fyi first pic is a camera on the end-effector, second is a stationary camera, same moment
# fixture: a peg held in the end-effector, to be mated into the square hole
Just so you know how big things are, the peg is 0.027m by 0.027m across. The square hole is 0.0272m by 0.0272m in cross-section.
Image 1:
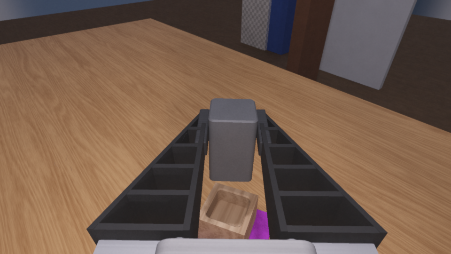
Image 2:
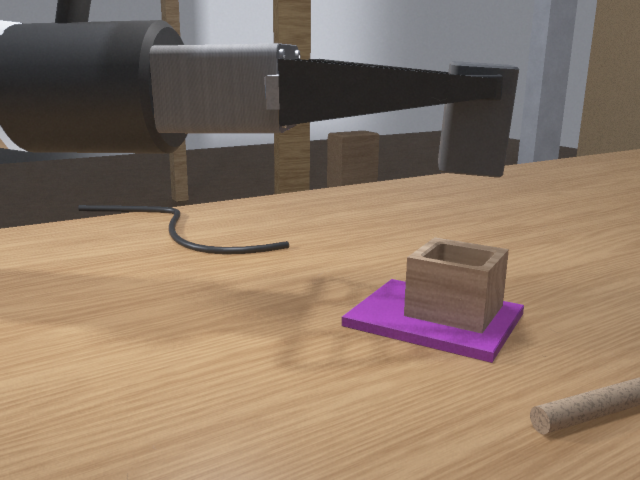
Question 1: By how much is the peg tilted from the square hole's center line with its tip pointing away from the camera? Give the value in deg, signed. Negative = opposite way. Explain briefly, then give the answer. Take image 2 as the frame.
If it were straight, the peg would be seen about 80° from end-on
It's seen about 79° from end-on
Its top leans 80 - 79 = 1° towards the camera, so its tip points away from the camera
Answer: 1

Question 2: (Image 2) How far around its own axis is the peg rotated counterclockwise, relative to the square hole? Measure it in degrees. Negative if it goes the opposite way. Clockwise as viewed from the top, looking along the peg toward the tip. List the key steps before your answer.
Across its tip, its midline runs from (440, 166) to (498, 171)
Matched to the square hole, that would run from (441, 165) to (497, 173)
So it's rolled about 20° counterclockwise
Answer: 20
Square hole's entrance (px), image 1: (228, 206)
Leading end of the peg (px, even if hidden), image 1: (230, 167)
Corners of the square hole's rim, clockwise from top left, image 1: (218, 188), (251, 198), (239, 227), (204, 214)
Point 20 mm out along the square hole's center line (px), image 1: (228, 188)
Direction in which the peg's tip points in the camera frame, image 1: [-0.02, 0.83, 0.55]
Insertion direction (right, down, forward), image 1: [0.00, 0.81, 0.59]
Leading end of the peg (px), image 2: (468, 169)
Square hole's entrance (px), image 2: (459, 253)
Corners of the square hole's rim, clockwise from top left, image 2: (420, 256), (440, 241), (496, 250), (480, 266)
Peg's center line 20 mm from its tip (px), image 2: (475, 123)
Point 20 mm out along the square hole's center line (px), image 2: (462, 211)
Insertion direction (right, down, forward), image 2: [-0.01, 0.96, 0.29]
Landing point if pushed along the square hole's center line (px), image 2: (461, 253)
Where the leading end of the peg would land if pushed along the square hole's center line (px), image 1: (229, 204)

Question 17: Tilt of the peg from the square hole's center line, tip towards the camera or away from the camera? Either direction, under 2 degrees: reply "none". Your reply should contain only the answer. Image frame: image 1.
Towards
